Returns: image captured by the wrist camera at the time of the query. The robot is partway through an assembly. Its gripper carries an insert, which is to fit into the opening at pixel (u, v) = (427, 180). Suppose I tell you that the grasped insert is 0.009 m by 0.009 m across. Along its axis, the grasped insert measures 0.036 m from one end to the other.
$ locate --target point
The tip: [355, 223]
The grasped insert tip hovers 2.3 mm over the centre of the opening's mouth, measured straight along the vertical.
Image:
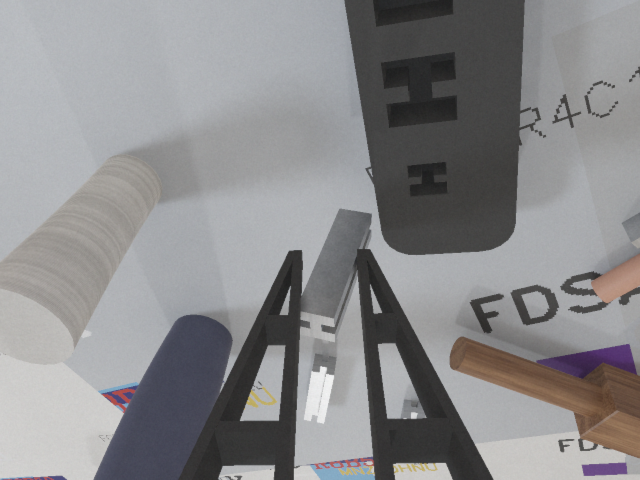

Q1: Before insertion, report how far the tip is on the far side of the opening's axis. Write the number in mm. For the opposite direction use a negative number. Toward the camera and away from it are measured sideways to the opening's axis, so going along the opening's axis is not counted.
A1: 14

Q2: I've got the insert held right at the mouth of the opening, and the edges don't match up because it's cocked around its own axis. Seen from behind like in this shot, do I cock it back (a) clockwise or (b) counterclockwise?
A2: b

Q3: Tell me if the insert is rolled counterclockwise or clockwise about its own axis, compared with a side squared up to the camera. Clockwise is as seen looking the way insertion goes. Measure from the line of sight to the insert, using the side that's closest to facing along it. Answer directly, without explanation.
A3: Counterclockwise

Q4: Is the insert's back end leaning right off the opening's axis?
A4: No

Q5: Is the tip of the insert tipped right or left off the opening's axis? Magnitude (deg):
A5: 9 degrees right

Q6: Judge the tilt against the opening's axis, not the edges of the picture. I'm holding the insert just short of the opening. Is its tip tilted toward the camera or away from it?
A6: Toward the camera.
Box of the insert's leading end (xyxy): [339, 208, 371, 237]
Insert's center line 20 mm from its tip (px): [335, 275]
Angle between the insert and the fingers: 20 degrees
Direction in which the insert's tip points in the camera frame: [0.30, -0.67, 0.68]
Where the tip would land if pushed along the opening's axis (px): [356, 218]
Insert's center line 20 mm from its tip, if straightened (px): [348, 272]
